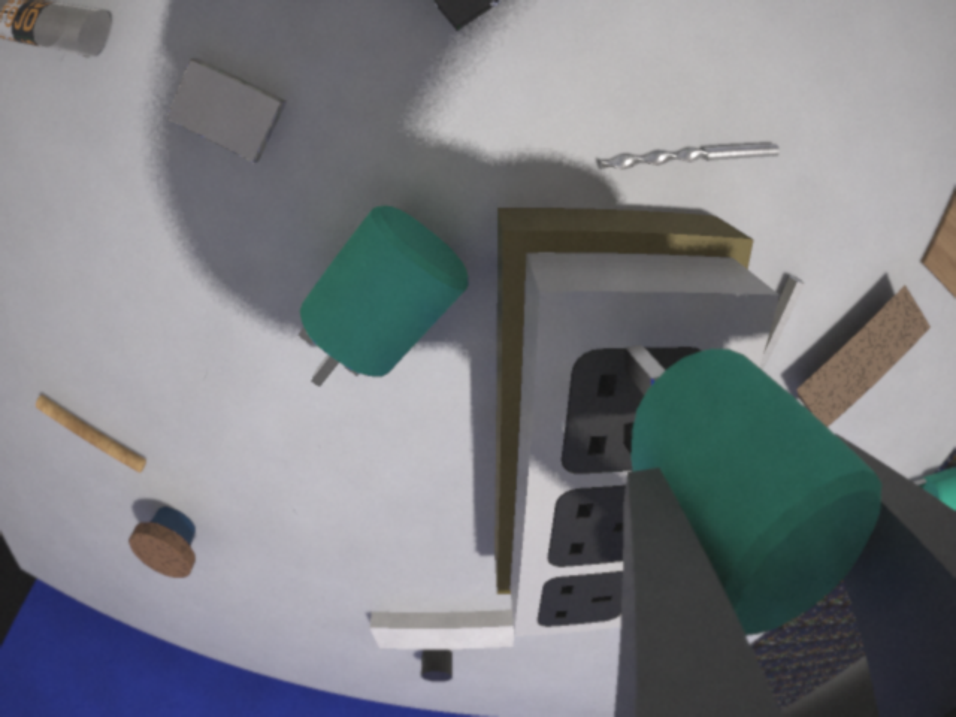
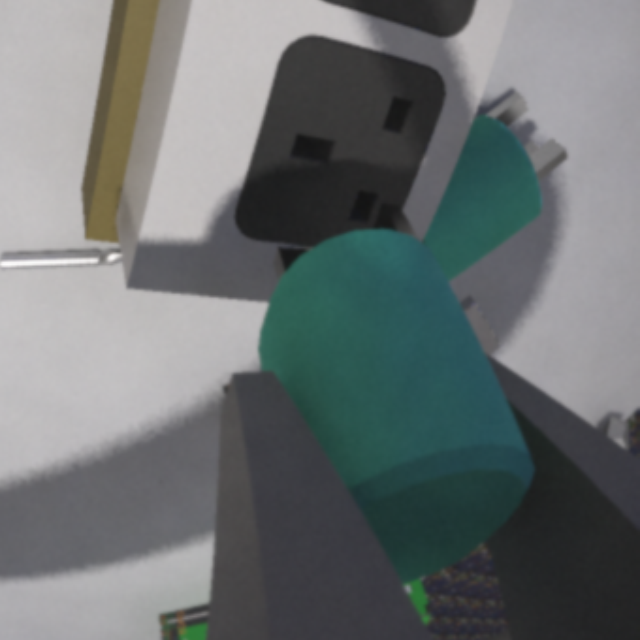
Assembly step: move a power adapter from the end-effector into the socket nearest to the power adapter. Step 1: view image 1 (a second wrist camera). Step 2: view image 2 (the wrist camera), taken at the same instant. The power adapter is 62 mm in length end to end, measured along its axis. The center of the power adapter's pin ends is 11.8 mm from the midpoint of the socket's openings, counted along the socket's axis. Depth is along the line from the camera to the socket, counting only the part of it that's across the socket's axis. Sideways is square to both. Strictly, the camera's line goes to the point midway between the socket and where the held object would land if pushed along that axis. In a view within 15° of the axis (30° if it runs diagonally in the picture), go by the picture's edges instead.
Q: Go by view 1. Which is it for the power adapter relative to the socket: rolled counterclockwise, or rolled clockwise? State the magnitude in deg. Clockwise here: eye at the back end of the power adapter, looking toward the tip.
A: counterclockwise, 6.8°
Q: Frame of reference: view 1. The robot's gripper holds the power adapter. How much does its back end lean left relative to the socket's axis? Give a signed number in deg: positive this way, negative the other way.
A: -6.9
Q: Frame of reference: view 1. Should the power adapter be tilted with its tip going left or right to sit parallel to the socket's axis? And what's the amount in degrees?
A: right, 6.9°
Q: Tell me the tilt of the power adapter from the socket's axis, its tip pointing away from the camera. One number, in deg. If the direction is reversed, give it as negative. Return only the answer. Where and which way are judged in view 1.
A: 1.1
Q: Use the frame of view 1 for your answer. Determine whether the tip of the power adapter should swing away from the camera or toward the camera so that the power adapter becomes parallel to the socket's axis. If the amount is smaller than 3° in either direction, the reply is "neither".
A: neither
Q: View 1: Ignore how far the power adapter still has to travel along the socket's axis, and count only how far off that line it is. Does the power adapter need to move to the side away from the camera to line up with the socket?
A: Yes
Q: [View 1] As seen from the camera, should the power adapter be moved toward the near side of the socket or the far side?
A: far
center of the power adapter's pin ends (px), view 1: (665, 388)
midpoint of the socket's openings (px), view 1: (633, 415)
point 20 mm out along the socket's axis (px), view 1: (653, 462)
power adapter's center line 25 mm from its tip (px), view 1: (712, 445)
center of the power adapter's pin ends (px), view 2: (327, 257)
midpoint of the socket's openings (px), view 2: (344, 155)
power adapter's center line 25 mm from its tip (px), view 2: (359, 347)
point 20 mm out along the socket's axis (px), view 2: (386, 203)
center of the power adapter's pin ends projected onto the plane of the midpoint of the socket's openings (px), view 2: (308, 226)
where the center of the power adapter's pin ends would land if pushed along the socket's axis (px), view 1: (650, 363)
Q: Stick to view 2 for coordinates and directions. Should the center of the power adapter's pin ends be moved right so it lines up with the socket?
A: yes
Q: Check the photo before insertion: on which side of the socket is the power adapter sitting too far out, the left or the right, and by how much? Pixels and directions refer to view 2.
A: The left, 15 mm
